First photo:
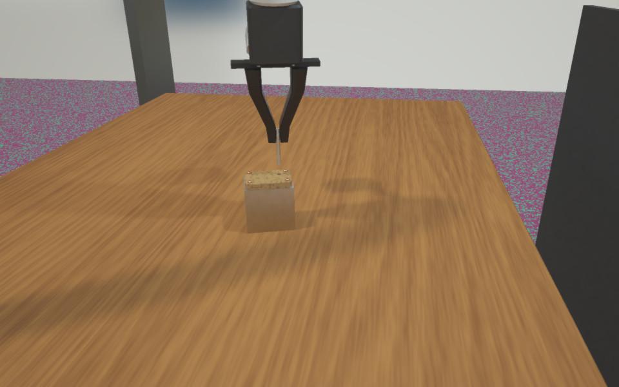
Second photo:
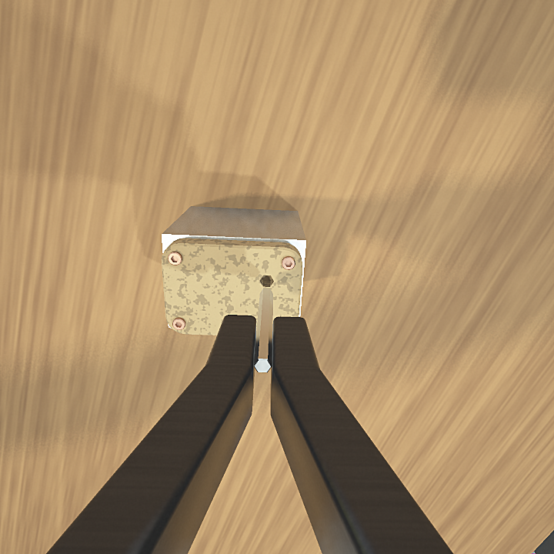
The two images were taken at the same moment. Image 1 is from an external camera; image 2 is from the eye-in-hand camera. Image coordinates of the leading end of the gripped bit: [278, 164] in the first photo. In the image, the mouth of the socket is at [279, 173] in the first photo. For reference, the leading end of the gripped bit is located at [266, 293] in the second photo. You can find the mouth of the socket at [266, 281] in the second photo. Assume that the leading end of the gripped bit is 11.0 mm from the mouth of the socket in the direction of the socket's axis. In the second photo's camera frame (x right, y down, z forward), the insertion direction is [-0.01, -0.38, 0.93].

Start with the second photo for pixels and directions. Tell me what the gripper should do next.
It's lined up and straight, so push it straight in.
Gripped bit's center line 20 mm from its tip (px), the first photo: [278, 148]
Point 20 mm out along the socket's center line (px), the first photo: [278, 157]
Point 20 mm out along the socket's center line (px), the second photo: [265, 305]
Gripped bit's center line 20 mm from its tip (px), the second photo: [265, 321]
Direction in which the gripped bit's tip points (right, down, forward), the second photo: [0.00, -0.38, 0.93]
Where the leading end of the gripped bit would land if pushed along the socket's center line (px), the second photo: [267, 281]
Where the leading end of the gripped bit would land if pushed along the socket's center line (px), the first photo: [279, 173]
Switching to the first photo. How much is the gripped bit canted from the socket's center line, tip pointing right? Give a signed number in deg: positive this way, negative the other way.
0
